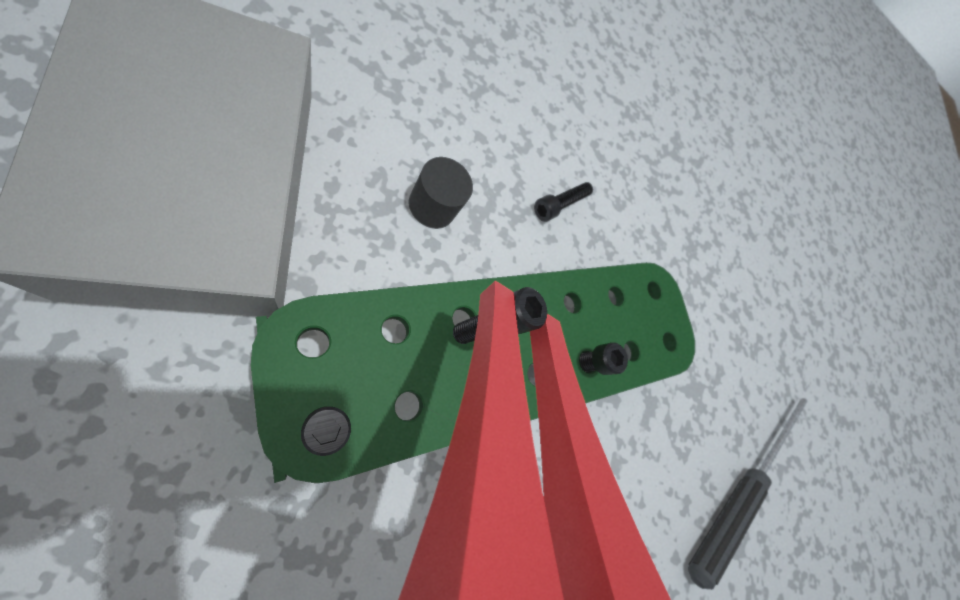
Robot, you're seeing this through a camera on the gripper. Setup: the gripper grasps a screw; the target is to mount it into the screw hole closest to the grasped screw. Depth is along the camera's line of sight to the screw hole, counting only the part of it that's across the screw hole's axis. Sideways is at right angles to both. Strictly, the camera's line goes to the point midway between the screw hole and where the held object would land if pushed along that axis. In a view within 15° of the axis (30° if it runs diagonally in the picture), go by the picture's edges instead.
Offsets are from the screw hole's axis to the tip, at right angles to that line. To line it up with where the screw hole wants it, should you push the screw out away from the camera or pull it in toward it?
Push out
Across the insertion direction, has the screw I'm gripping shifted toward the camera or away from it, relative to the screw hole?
It has shifted toward the camera.
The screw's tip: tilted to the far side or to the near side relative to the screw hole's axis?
near side
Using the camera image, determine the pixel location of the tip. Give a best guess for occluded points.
(461, 333)
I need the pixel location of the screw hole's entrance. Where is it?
(465, 318)
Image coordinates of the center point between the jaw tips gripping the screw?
(521, 305)
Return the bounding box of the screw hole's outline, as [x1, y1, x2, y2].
[453, 306, 476, 331]
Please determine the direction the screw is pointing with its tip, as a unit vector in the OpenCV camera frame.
[-0.58, 0.26, 0.77]
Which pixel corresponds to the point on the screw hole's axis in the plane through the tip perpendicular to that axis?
(469, 316)
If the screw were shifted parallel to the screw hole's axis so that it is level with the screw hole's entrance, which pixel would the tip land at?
(457, 335)
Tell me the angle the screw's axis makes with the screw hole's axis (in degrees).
12°
